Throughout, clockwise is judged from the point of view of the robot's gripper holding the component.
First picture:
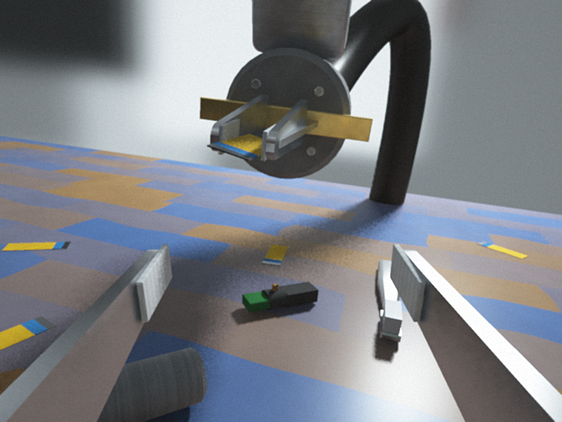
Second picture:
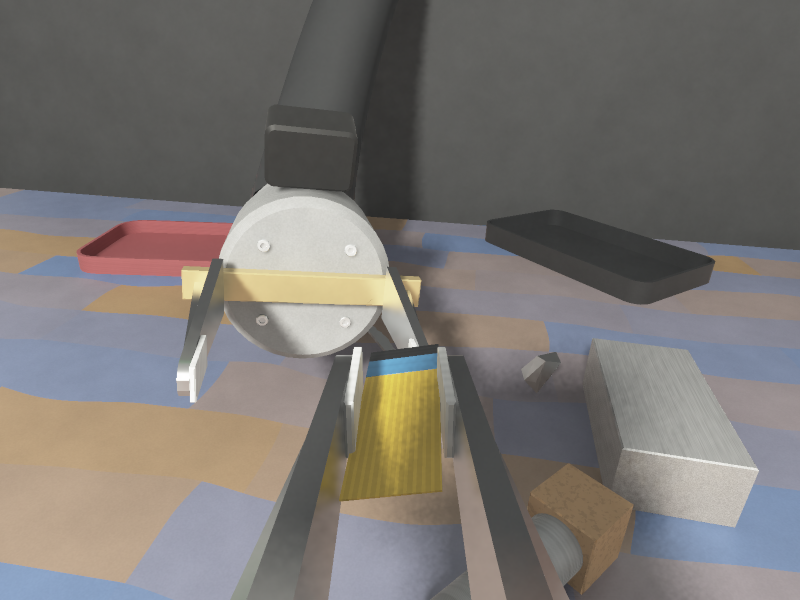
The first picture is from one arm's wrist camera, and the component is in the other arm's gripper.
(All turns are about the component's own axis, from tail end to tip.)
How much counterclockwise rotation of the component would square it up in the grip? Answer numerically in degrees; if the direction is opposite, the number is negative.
-10

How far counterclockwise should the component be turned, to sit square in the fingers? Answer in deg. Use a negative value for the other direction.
-10
